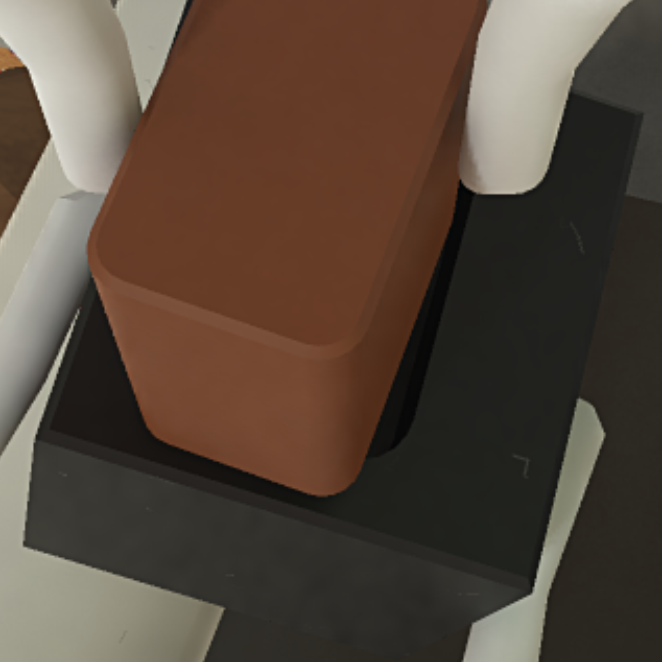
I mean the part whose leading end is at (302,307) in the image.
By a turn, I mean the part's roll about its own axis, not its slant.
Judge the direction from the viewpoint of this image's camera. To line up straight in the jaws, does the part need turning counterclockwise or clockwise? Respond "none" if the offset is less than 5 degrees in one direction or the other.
counterclockwise
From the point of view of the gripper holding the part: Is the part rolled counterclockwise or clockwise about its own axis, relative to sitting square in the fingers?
clockwise
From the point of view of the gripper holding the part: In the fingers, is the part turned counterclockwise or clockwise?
clockwise
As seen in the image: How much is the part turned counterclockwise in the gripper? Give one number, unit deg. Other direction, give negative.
-20
